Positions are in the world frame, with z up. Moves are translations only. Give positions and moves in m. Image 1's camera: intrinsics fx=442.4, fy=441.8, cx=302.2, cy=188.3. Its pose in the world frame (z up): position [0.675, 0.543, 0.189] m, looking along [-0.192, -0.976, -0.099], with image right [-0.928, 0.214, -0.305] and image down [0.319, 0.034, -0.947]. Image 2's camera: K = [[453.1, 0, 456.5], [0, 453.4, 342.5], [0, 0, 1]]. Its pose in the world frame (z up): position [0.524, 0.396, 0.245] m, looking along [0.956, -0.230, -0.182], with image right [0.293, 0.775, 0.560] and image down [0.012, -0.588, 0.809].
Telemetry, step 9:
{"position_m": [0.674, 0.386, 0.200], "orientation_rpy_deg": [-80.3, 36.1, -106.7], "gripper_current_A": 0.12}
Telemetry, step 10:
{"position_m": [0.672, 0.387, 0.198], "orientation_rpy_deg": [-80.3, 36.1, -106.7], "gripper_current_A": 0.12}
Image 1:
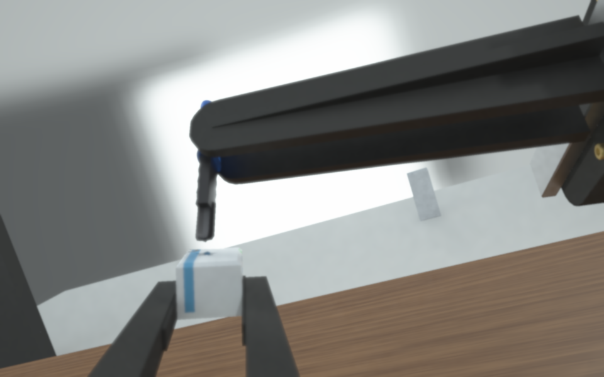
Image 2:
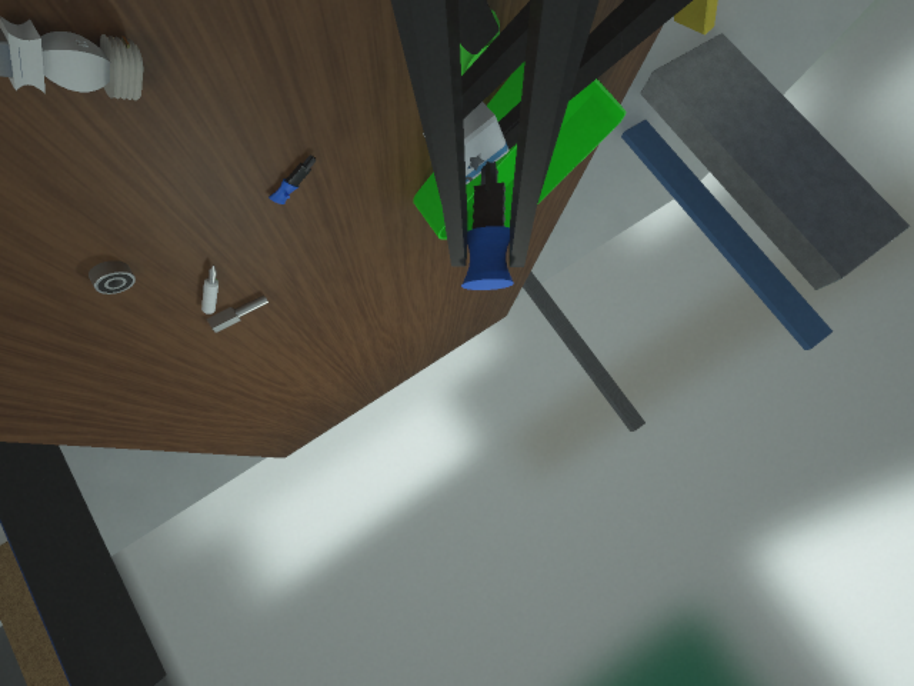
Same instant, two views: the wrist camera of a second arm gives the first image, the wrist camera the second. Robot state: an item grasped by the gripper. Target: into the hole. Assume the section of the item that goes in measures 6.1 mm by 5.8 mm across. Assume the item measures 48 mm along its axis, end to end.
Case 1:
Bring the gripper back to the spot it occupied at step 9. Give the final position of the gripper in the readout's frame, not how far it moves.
[0.674, 0.386, 0.200]
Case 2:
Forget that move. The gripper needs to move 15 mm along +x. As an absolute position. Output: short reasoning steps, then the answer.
Now at [0.672, 0.387, 0.198]
Move by [0.015, 0.000, 0.000]
x: 0.672 + 0.015 = 0.687
y: 0.387 + 0.000 = 0.387
z: 0.198 + 0.000 = 0.198
=> [0.687, 0.387, 0.198]
